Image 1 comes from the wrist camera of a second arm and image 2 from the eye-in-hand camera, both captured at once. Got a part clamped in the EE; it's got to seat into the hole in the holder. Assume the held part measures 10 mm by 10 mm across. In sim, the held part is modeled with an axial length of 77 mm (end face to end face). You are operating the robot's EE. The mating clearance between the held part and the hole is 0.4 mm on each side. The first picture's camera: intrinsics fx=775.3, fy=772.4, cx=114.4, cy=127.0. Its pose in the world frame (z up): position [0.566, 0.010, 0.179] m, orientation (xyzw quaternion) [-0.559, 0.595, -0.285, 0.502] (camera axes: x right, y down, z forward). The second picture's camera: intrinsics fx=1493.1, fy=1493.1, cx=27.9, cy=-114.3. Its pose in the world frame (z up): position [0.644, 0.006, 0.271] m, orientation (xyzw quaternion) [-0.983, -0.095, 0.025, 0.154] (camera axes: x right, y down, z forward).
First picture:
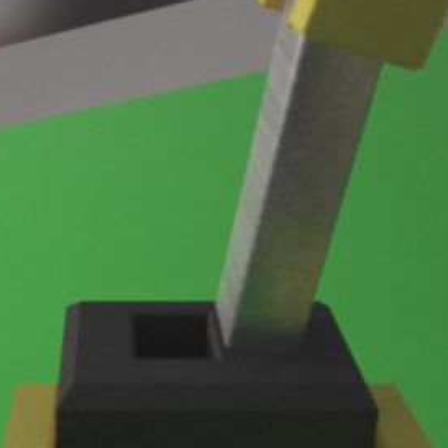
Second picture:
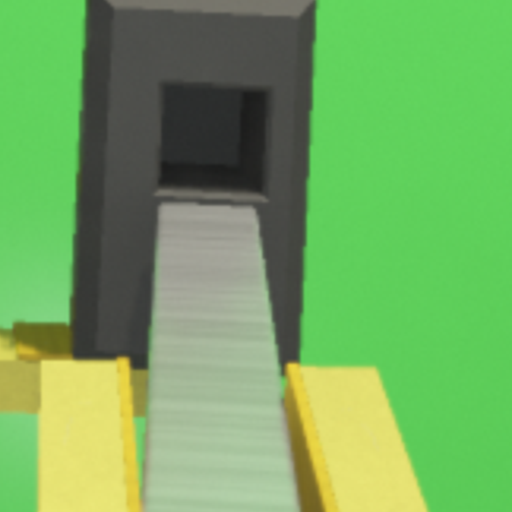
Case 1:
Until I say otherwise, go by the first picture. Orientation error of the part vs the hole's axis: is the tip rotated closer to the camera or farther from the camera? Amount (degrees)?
farther, 3.8 degrees
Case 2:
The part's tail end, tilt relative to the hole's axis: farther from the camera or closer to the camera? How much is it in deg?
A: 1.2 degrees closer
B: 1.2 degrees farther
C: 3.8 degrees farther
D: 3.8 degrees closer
D
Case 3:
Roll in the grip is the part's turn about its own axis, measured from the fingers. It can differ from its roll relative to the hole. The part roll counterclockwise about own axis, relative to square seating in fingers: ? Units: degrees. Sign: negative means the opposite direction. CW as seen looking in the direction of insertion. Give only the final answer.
0.3
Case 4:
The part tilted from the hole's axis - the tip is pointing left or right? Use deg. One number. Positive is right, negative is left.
-8.4
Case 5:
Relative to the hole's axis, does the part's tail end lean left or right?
right
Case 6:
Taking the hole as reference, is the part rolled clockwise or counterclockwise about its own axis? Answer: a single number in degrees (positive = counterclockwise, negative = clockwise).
1.7
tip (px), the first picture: [255, 326]
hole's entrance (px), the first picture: [173, 332]
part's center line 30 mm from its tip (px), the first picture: [307, 129]
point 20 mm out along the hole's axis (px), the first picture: [177, 200]
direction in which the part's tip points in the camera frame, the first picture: [-0.14, 0.91, 0.40]
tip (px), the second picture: [205, 252]
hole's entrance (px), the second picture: [213, 140]
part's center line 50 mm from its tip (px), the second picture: [215, 501]
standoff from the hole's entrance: 1.2 mm
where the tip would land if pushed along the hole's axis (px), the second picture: [204, 250]
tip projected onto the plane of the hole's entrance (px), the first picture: [255, 334]
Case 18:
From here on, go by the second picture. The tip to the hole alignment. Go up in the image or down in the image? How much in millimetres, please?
up, 11.2 mm
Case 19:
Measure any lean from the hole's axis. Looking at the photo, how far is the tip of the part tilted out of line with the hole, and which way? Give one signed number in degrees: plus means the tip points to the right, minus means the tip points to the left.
5.4°
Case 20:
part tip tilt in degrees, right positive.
5.4
